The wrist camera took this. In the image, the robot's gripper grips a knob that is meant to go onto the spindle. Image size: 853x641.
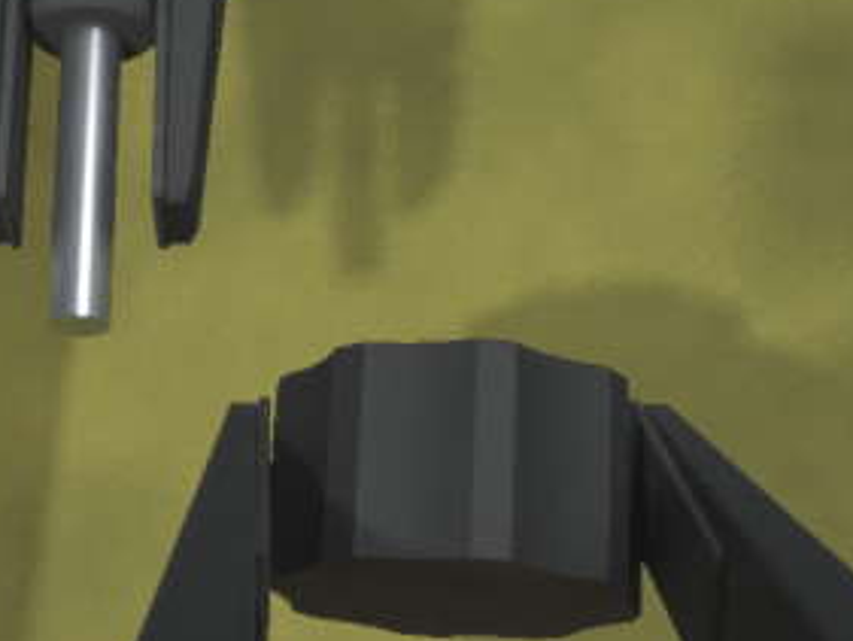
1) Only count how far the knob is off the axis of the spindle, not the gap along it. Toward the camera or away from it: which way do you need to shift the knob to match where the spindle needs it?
Toward
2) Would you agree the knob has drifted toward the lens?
No
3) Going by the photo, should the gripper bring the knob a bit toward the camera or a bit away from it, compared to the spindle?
A bit toward the camera, 14.6 mm.
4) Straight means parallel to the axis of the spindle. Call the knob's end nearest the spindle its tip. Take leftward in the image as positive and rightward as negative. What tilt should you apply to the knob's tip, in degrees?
4°
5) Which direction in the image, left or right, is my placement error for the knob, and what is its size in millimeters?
Right, 31.8 mm
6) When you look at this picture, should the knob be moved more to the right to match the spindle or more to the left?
left
